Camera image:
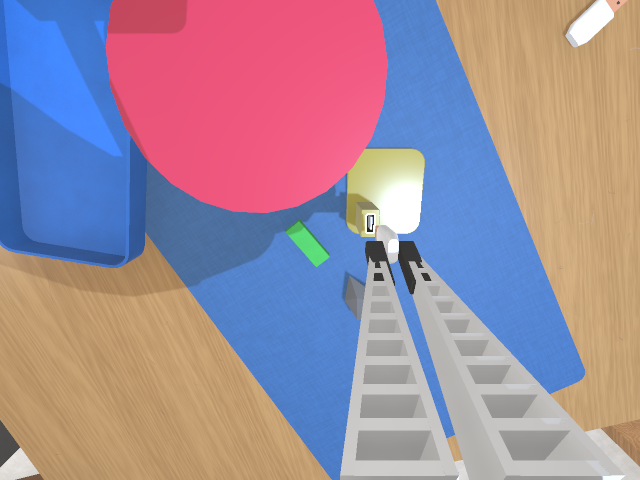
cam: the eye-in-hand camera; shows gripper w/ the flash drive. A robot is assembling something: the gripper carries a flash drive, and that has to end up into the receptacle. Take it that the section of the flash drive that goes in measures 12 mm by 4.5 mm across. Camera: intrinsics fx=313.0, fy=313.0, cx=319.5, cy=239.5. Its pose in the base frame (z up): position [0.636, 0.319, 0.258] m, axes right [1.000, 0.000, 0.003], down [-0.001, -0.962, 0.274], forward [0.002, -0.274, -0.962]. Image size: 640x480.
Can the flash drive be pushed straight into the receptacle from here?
Not yet. Tilt the flash drive's back end 3° toward the bottom of the picture, pivoting on its tip. Then guide it straight in.
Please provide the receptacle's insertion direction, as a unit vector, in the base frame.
[0.00, 0.00, -1.00]
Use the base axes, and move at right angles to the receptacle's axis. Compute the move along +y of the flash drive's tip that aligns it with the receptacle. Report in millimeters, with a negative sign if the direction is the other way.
0.0
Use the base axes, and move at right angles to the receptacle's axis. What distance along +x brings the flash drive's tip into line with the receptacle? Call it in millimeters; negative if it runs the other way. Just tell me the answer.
-0.1
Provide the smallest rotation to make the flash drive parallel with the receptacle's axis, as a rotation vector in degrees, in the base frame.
[3, 0, 0]
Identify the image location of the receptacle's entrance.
[370, 223]
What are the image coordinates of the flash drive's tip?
[378, 234]
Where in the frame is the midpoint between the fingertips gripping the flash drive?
[389, 246]
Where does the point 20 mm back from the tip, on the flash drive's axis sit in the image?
[385, 242]
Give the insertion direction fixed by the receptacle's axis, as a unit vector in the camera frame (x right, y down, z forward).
[0.00, -0.27, 0.96]
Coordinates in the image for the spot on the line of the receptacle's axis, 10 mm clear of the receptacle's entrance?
[372, 226]
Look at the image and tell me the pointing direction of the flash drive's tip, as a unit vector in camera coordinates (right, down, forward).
[-0.01, -0.22, 0.98]
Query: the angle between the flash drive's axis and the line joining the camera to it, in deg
16
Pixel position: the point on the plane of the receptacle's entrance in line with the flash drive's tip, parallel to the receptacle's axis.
[370, 223]
